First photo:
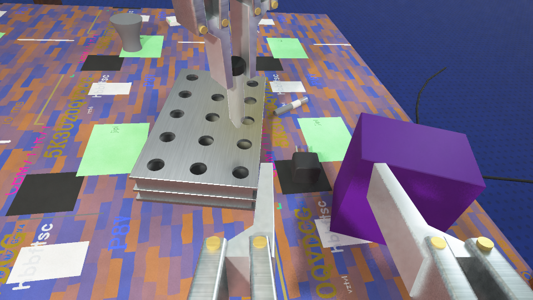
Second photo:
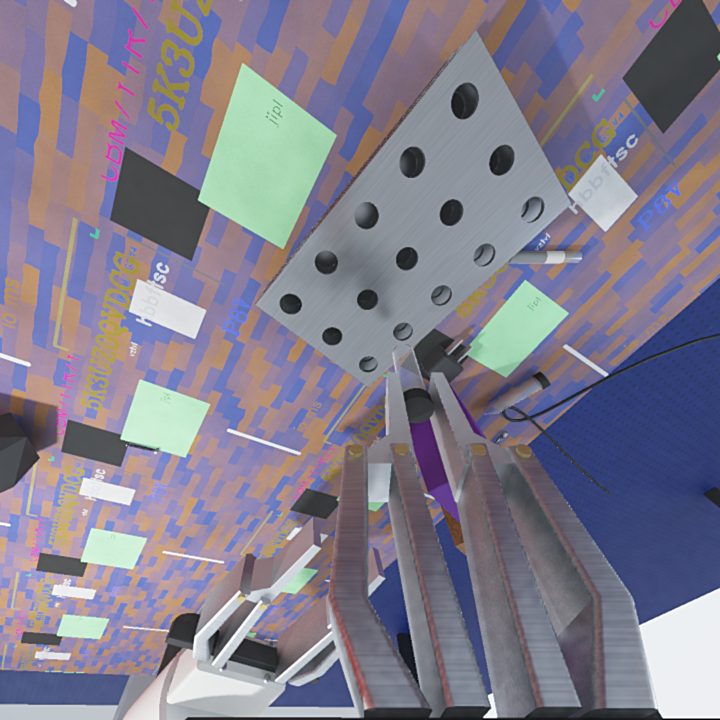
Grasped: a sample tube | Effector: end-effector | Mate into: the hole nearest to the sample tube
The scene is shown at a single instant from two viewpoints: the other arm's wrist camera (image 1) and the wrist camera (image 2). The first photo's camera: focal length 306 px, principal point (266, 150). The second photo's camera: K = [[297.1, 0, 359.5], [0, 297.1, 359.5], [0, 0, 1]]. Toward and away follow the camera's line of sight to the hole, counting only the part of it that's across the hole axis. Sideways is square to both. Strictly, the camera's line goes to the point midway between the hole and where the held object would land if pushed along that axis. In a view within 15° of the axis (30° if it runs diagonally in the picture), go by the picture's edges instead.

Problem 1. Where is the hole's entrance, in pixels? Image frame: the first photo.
(244, 144)
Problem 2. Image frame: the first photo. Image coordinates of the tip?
(237, 127)
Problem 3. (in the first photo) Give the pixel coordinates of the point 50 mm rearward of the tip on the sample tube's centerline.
(234, 79)
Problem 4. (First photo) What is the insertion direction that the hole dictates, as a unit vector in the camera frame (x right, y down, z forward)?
[-0.09, 0.72, 0.69]
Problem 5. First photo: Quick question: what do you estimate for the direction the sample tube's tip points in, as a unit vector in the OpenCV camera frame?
[-0.02, 0.67, 0.74]
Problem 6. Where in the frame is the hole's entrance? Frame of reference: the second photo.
(403, 331)
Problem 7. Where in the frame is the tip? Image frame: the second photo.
(400, 344)
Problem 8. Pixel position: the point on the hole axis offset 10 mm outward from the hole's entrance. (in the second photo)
(406, 338)
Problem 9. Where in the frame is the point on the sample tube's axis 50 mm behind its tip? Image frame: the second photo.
(412, 390)
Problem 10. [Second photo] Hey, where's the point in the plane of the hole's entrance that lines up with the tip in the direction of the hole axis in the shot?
(393, 329)
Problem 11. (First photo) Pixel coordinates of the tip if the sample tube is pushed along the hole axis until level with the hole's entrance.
(237, 145)
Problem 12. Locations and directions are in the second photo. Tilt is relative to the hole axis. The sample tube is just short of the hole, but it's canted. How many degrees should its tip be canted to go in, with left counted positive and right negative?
+5°
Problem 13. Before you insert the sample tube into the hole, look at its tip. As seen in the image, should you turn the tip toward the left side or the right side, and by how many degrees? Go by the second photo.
The left side, 5 degrees
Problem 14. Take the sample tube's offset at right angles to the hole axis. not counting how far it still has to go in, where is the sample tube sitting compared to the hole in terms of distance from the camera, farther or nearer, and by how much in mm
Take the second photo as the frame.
nearer, 5.1 mm
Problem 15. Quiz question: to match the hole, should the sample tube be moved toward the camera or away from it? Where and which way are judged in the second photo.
Away from it
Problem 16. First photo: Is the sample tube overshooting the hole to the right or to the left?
left
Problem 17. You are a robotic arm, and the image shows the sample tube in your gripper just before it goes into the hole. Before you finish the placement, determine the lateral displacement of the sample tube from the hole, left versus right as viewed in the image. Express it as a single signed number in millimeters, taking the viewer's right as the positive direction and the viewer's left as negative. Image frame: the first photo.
-6.6 mm
